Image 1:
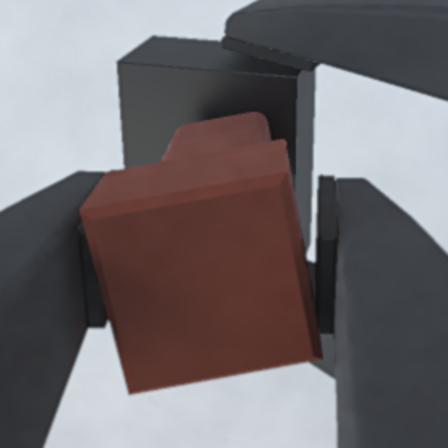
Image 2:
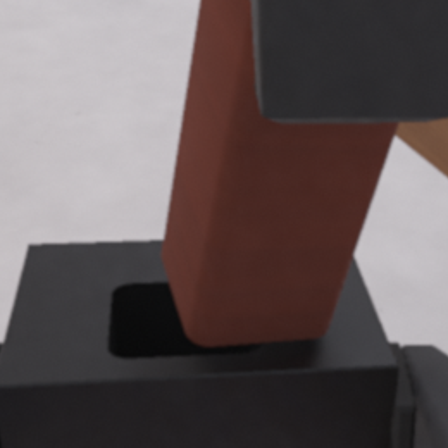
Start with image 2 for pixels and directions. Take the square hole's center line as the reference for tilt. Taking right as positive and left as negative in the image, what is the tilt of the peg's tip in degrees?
-9.9°
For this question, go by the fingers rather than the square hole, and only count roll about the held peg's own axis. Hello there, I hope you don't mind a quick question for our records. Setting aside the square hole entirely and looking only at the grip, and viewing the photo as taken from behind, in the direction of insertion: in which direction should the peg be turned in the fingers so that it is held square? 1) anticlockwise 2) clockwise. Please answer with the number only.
2
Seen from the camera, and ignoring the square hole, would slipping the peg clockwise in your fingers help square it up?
Yes
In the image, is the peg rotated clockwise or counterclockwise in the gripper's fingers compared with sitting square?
counterclockwise
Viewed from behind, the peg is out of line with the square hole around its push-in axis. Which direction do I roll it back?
Clockwise
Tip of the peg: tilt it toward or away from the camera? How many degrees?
Toward, 13.0°
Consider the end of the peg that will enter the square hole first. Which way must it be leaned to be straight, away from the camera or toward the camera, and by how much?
Toward the camera, 13.0°
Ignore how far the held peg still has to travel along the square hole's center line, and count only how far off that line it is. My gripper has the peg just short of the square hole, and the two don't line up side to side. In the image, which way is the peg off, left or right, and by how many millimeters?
Right, 6 mm
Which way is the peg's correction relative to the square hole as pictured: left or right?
Left
